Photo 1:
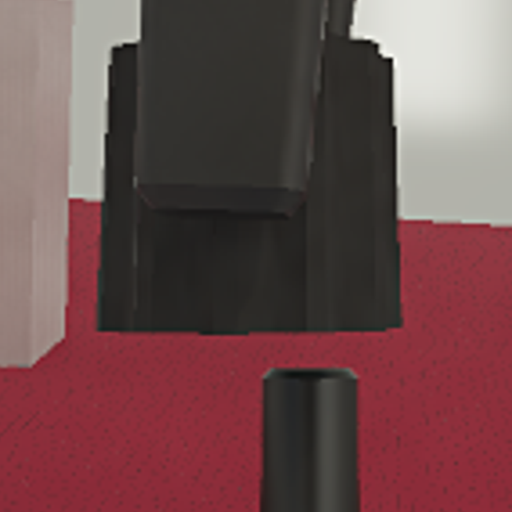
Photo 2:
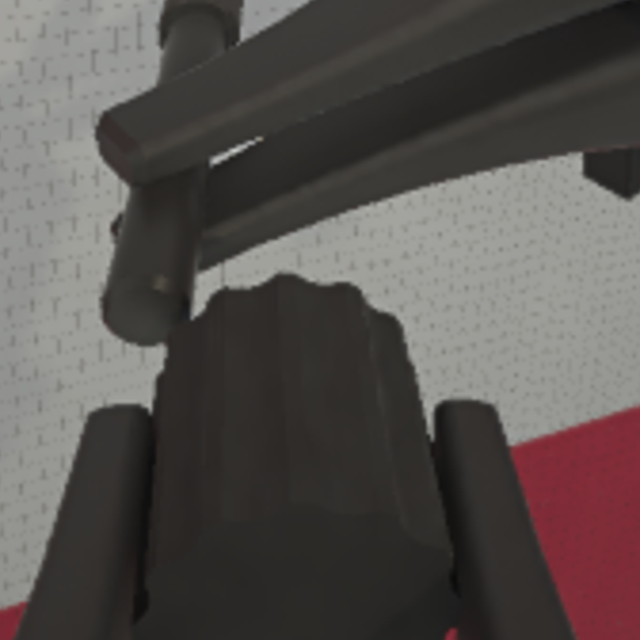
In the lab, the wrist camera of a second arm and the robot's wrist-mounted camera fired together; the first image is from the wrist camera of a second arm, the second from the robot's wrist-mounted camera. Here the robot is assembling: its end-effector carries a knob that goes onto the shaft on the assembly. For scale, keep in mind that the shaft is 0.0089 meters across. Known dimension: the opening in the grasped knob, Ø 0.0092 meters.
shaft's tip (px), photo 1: (310, 368)
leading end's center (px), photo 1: (249, 328)
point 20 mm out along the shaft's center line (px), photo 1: (310, 156)
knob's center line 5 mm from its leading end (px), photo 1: (249, 264)
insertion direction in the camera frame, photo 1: [0.00, 0.95, -0.30]
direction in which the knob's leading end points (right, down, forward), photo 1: [0.01, 0.97, -0.25]
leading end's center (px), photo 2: (285, 375)
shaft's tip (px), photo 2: (145, 317)
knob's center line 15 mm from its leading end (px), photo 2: (295, 530)
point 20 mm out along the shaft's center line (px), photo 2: (107, 517)
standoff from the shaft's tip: 3.3 mm
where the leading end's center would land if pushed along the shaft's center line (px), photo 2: (285, 348)
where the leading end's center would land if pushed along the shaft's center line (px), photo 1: (248, 372)
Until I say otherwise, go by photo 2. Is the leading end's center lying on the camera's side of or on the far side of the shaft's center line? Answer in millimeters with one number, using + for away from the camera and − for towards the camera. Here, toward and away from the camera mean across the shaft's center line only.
2.6
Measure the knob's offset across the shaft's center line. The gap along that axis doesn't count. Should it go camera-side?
Yes.
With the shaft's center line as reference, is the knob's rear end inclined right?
yes
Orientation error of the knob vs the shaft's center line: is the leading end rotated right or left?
left
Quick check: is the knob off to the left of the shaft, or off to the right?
It's off to the right.
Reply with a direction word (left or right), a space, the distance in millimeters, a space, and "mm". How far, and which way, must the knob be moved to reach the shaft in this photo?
left 13.8 mm
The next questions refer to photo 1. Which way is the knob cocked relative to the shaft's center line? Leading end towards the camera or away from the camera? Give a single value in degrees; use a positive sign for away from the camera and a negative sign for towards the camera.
2.9
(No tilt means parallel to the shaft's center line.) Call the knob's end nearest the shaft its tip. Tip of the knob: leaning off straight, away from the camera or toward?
Away
